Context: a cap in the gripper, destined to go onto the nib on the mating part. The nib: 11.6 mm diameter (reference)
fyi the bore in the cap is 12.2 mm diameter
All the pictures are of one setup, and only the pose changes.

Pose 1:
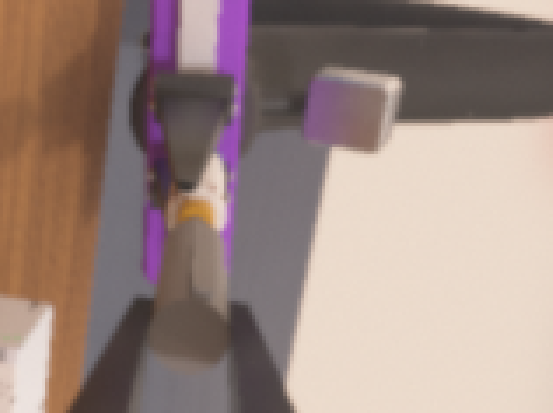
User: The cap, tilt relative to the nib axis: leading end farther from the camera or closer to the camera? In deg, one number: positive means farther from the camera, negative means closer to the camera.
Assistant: 0.0
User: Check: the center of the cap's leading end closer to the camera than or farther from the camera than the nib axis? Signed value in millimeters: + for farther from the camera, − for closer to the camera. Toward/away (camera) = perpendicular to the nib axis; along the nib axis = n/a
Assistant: 0.0
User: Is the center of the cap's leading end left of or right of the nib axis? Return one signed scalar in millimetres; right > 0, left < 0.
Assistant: 0.0

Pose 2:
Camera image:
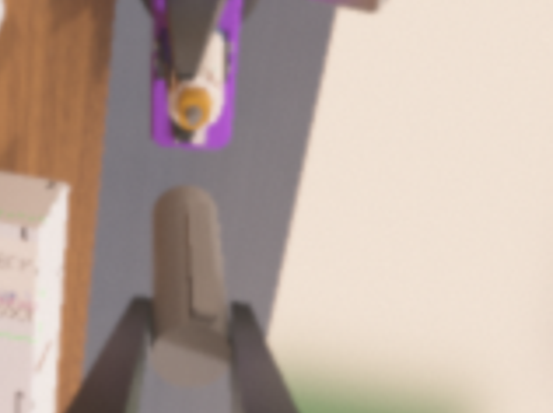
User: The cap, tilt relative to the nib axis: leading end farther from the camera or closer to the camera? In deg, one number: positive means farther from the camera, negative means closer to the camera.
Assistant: -2.6
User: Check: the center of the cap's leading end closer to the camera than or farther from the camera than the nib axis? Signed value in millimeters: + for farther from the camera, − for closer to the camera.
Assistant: 1.5
